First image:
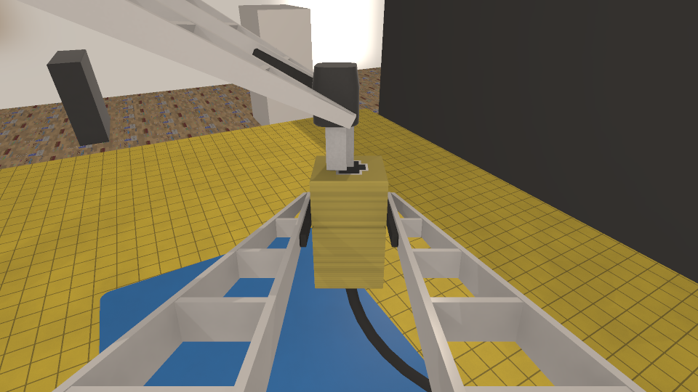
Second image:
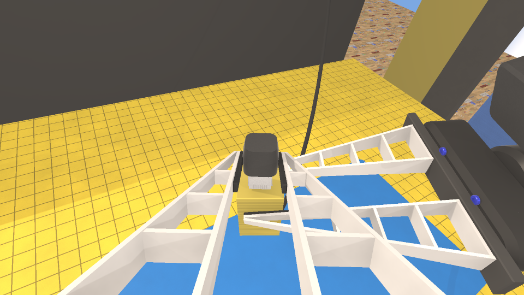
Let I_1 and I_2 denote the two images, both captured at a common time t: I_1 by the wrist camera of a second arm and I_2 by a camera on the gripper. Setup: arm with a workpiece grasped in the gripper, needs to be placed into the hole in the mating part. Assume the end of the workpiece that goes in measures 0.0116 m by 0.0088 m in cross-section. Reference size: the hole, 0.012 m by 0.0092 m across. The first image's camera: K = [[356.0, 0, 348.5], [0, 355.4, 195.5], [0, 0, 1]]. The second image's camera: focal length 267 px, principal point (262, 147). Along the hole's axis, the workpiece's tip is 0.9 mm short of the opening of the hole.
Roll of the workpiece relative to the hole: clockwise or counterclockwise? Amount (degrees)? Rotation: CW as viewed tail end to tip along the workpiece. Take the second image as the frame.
Clockwise, 1.7°
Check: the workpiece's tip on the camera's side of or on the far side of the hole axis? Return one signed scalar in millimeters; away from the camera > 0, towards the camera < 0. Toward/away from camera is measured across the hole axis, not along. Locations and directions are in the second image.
-4
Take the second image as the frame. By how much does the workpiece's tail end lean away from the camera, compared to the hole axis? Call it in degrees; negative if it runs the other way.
0.0
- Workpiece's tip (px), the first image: (337, 164)
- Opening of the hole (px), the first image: (349, 167)
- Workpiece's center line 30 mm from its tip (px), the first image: (336, 72)
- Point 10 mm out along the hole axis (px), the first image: (349, 138)
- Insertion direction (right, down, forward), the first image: [0.00, 0.90, 0.43]
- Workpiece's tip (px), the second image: (259, 184)
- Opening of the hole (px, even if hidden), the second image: (260, 179)
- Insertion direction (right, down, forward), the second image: [-0.02, 0.70, 0.72]
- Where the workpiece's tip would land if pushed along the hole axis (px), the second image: (259, 185)
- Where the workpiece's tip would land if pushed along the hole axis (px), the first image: (337, 167)
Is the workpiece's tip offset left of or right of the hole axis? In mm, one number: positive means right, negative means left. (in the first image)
-4
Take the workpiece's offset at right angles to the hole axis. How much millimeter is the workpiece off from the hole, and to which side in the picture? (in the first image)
4 mm to the left
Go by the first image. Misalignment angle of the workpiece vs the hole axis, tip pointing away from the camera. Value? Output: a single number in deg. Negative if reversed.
0.5
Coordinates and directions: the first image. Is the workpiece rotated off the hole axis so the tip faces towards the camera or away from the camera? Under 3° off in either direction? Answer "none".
none
